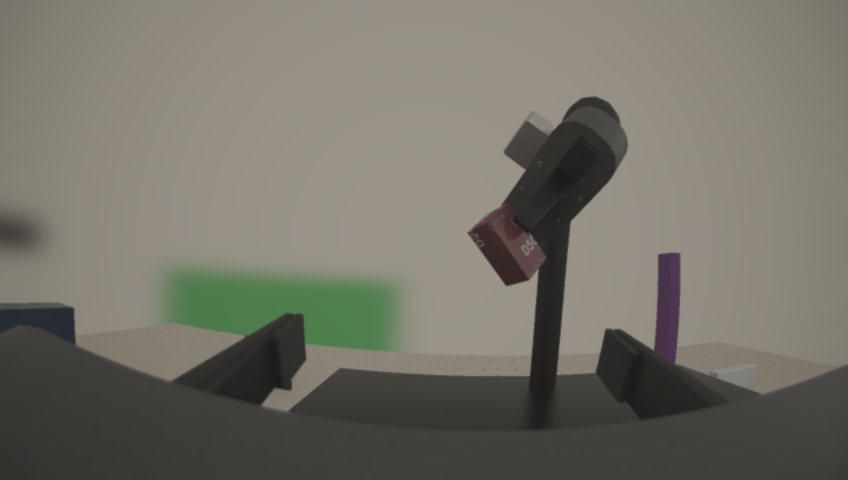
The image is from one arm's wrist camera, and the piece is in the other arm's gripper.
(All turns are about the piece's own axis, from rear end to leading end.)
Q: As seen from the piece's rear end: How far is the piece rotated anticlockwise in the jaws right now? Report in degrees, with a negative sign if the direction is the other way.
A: +19
